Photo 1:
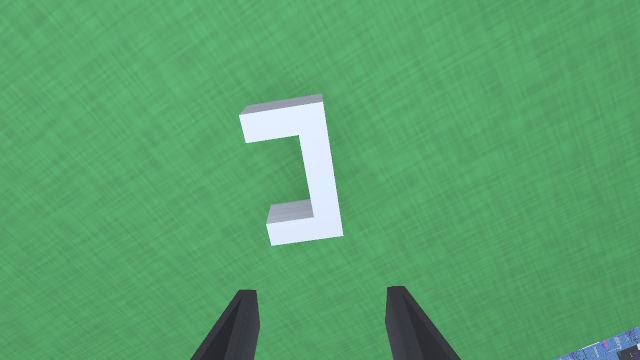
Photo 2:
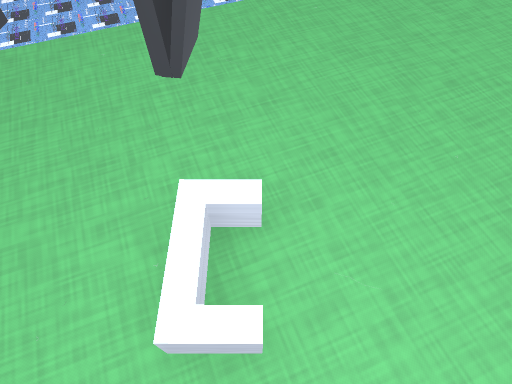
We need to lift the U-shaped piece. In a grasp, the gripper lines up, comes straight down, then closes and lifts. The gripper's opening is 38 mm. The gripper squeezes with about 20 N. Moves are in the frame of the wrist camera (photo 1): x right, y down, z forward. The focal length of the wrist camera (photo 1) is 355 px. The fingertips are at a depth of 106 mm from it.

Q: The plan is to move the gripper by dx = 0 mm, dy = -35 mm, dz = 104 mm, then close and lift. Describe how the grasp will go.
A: The fingers miss it, and close on air.

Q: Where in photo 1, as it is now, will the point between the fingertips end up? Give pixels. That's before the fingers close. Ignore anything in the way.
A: [321, 184]

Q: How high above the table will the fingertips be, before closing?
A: 37 mm
